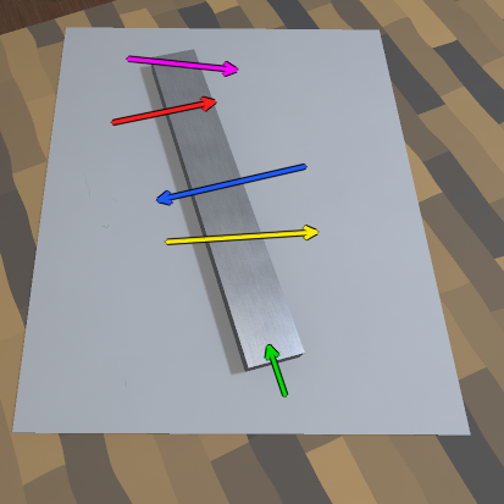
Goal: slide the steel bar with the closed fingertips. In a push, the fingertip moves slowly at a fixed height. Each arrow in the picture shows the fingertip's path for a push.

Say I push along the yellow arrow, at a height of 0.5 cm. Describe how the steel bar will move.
It slides, and turns counterclockwise by about 35° (seen from above).
